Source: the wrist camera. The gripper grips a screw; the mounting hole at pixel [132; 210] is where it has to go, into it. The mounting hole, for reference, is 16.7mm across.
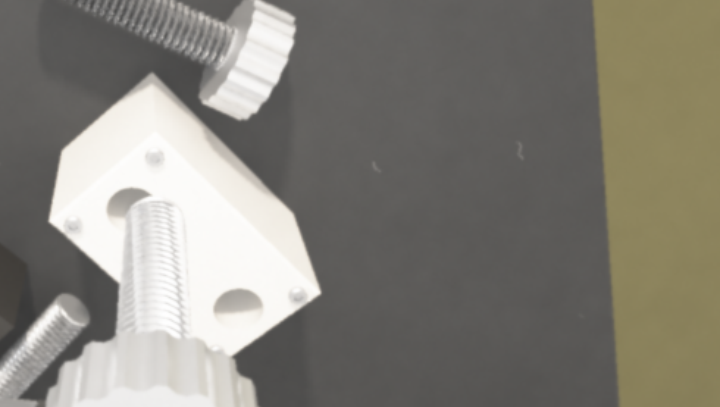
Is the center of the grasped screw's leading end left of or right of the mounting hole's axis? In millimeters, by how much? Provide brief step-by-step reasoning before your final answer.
Tip at [155, 222], mounting hole at [132, 210]
Gap along the axis ≈ 40.2 mm
Pushed straight in, it lands at [152, 153]
Its miss has a component of 21.0 px right
Scale that way ≈ 3.24 px/mm
Offset = 21.0 / 3.24 = 6.5 mm
Answer: Right, 6.5 mm

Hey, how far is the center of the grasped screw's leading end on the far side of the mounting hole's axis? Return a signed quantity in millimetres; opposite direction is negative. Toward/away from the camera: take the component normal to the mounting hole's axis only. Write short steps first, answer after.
Tip at [155, 222], mounting hole at [132, 210]
Gap along the axis ≈ 40.2 mm
Pushed straight in, it lands at [152, 153]
Its miss has a component of 56.1 px closer to the camera
Scale that way ≈ 2.86 px/mm
Offset = 56.1 / 2.86 = 19.6 mm
Answer: -19.6
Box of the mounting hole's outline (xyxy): [106, 187, 158, 233]
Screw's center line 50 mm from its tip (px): [153, 343]
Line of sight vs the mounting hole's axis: 30 deg
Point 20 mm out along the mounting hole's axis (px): [132, 244]
